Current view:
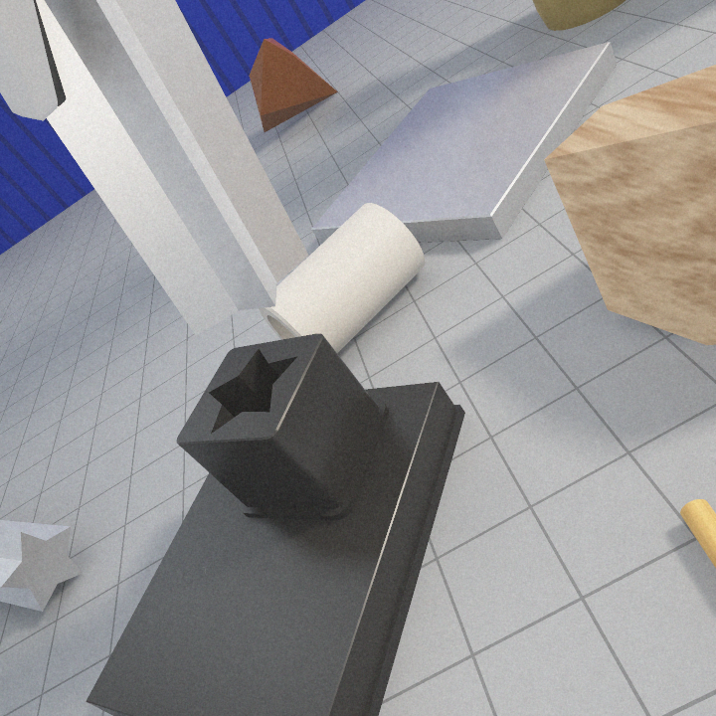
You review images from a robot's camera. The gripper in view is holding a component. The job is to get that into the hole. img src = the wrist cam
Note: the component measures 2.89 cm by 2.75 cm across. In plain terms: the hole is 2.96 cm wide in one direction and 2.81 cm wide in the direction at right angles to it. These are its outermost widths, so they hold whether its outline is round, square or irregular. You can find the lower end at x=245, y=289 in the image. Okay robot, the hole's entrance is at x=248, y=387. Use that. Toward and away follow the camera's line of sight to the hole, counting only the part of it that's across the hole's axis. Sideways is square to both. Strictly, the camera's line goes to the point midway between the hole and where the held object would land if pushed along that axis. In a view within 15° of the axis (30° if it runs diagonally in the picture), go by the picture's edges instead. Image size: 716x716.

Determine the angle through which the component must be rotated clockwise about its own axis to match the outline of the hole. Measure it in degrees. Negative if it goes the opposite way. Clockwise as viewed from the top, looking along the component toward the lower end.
4
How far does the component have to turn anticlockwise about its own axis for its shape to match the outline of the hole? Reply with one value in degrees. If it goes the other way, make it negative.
-4
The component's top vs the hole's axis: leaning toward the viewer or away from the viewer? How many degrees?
0°
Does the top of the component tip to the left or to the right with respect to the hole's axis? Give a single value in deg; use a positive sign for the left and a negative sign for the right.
-8
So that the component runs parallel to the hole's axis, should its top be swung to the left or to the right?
left
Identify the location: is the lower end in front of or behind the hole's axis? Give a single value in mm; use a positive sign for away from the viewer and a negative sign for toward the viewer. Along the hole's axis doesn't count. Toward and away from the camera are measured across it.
-21.5
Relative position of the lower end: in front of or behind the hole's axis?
in front
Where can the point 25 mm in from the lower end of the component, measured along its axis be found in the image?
x=181, y=184
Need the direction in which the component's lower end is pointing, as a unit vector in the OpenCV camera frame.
[0.40, 0.75, 0.53]
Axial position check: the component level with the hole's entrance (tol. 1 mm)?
no
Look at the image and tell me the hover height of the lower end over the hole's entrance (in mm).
31.1
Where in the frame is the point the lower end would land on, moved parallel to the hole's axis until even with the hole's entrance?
x=322, y=384
